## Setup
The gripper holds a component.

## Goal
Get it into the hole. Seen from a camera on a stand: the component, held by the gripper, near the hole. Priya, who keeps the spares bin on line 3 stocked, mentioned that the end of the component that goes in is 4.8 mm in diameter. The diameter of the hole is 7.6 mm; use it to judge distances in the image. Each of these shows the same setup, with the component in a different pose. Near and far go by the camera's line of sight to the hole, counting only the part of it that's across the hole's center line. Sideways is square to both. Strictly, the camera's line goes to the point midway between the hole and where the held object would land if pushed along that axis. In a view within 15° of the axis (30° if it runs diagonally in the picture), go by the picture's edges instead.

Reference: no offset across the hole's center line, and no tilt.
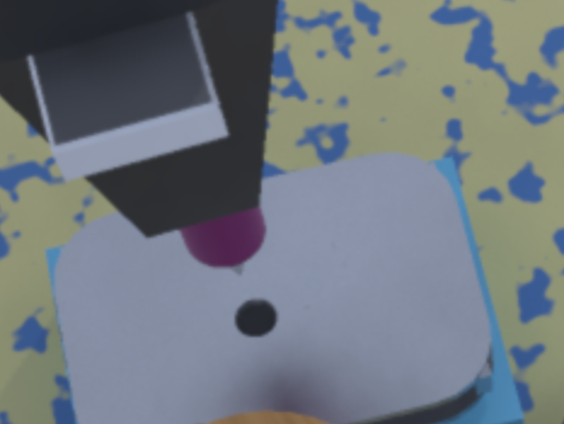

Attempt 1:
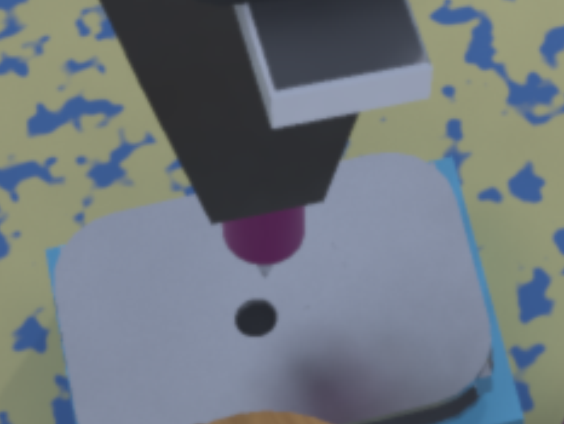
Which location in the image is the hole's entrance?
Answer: (256, 317)

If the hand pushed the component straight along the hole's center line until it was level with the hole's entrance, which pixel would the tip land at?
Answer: (278, 313)

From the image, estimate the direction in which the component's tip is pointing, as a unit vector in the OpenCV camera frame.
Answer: [-0.12, 0.41, 0.90]

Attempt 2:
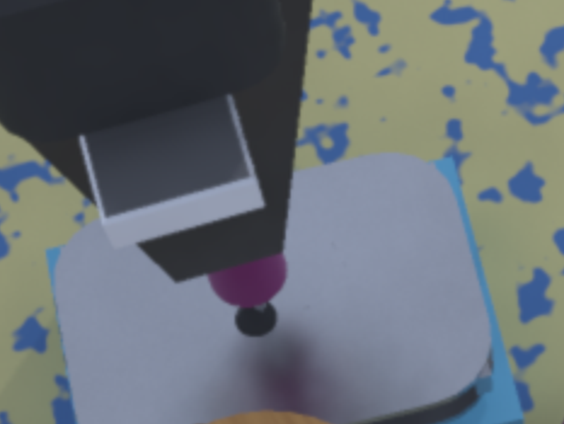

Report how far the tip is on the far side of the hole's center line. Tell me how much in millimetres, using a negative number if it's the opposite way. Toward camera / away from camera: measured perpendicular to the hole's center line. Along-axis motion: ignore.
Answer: 0.0

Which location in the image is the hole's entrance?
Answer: (256, 317)

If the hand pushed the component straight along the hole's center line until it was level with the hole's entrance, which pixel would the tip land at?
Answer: (263, 315)

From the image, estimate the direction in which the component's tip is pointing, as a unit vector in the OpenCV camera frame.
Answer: [0.01, 0.36, 0.93]

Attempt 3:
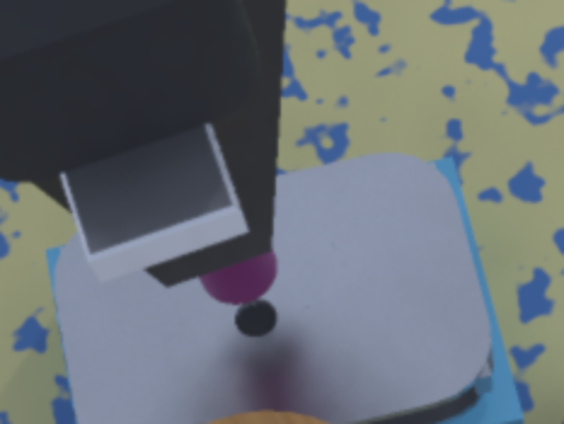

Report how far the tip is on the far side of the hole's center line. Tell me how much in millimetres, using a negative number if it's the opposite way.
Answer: 1.3

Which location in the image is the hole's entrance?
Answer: (256, 317)

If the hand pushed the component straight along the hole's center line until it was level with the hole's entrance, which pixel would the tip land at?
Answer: (256, 310)

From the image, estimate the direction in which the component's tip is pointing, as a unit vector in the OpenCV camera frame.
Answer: [0.04, 0.33, 0.94]

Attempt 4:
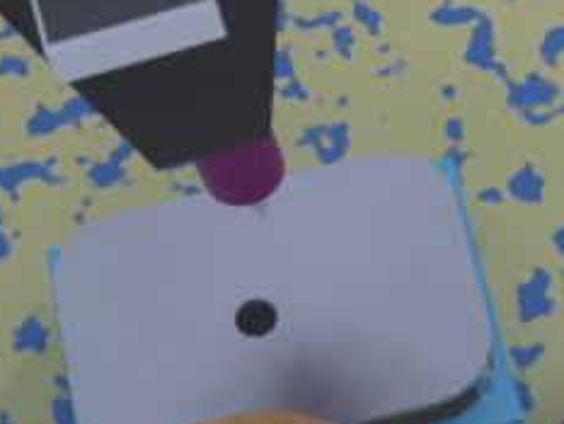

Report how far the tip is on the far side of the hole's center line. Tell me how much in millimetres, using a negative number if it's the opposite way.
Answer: 4.7

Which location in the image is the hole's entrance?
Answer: (256, 317)

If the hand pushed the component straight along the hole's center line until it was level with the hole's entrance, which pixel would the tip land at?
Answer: (285, 283)

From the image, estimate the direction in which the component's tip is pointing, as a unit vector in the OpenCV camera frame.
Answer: [0.08, 0.37, 0.93]

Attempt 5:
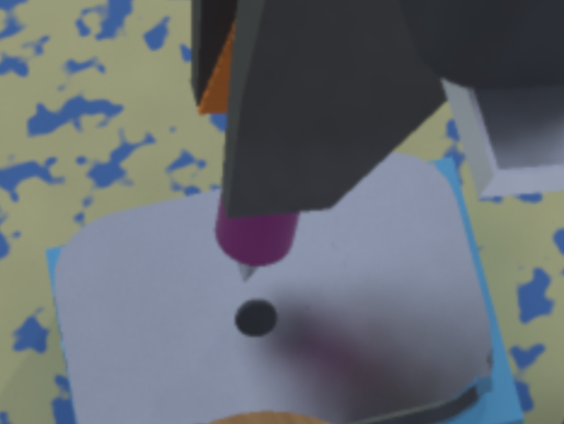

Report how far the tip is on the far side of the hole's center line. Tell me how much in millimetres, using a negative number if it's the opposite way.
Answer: 5.3

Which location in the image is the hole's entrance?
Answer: (256, 317)

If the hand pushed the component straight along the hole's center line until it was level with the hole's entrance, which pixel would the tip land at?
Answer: (248, 292)

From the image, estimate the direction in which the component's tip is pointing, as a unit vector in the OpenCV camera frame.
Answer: [-0.25, 0.46, 0.85]

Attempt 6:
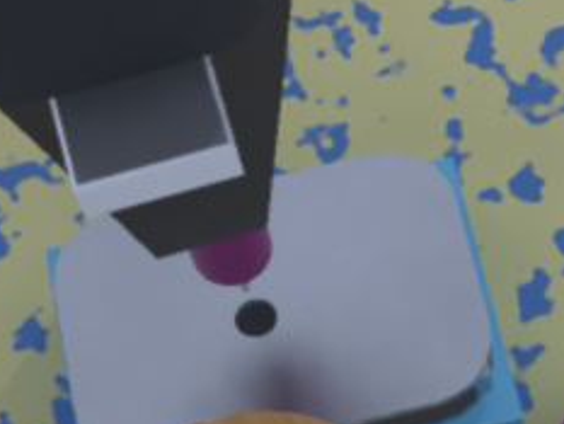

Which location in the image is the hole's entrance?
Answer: (256, 317)

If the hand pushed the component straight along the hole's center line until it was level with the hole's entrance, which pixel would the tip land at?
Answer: (256, 317)

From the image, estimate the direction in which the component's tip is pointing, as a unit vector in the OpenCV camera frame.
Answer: [0.01, 0.36, 0.93]

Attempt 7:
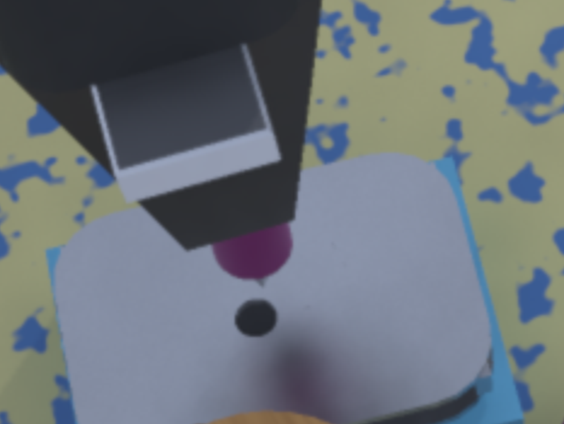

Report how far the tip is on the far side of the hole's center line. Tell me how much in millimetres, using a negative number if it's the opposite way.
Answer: 1.8

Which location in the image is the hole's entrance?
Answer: (256, 317)

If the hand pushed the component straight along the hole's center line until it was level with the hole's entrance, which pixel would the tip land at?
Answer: (269, 304)

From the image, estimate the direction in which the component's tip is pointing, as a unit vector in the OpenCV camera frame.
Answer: [-0.02, 0.37, 0.93]
